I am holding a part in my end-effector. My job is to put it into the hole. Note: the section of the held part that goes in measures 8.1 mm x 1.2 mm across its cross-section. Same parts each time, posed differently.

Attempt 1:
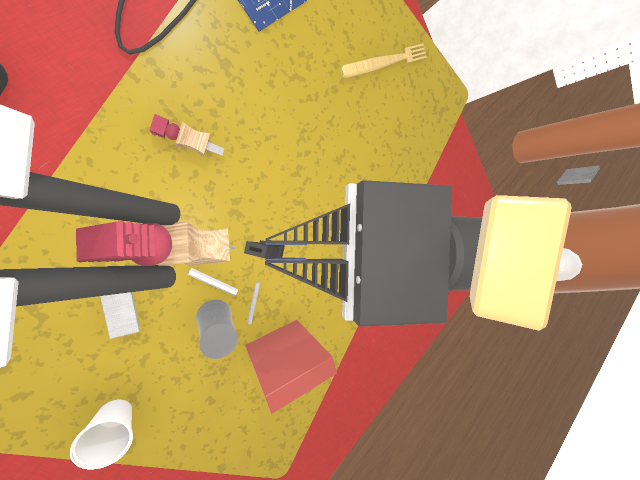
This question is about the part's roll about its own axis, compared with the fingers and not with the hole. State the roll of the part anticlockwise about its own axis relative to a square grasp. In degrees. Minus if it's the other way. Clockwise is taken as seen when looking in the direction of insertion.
+8
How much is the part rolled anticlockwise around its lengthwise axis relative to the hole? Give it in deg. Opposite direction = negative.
+18
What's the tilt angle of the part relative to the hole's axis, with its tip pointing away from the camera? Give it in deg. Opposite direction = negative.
+2
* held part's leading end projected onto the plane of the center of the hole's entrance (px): (255, 249)

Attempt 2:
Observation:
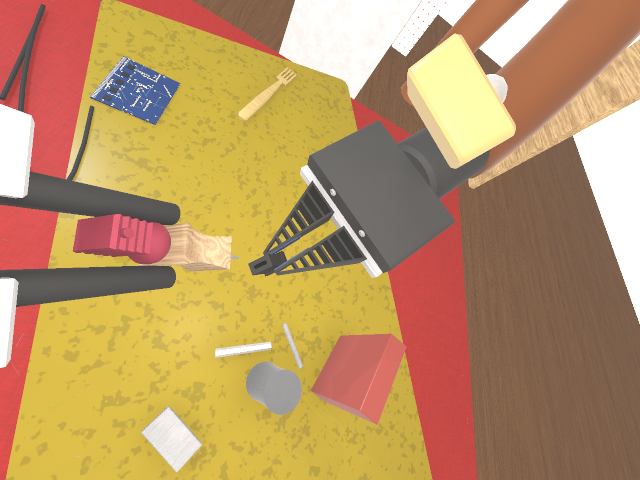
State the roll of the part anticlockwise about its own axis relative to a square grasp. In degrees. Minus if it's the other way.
+6
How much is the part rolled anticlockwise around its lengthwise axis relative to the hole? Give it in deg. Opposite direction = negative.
-21
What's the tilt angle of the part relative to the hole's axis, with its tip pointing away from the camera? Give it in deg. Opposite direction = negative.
-3
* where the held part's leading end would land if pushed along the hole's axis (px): (257, 257)

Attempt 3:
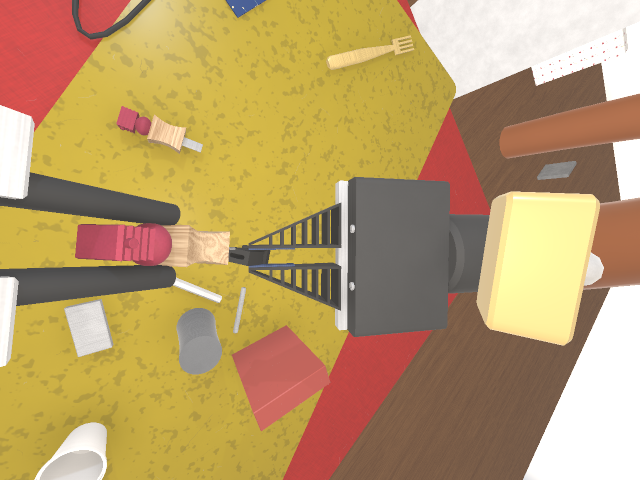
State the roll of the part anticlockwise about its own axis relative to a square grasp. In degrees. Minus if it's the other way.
0
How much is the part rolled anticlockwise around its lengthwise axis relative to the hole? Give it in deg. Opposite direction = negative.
+9
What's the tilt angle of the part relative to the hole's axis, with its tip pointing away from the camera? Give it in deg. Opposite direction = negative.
0
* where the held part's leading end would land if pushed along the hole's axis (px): (237, 248)

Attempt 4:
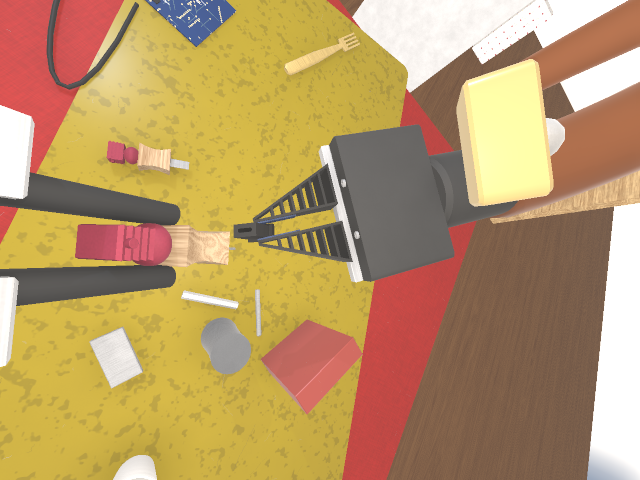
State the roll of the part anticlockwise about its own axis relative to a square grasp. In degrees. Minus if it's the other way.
0
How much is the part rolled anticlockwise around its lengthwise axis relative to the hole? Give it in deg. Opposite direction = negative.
-6
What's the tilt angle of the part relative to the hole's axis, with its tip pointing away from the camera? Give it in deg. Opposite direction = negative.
0
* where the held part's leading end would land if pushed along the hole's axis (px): (245, 249)

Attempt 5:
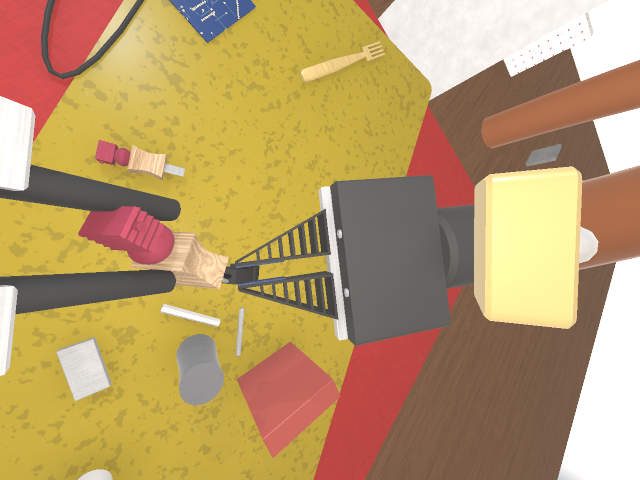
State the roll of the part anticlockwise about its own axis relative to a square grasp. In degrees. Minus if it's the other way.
-1
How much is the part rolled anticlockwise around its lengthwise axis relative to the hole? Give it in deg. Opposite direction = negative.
+1
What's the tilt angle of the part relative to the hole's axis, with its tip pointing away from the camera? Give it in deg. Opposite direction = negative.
+6
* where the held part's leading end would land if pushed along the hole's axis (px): (228, 279)
